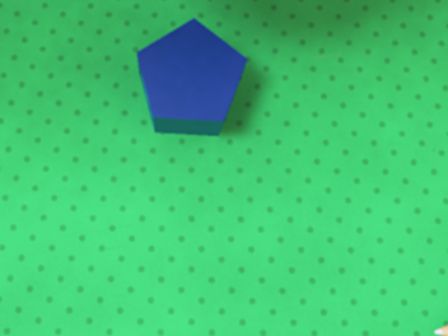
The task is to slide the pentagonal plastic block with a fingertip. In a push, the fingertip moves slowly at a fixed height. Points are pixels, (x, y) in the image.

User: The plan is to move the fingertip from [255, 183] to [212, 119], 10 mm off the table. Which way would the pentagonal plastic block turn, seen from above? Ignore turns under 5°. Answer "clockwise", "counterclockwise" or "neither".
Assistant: neither
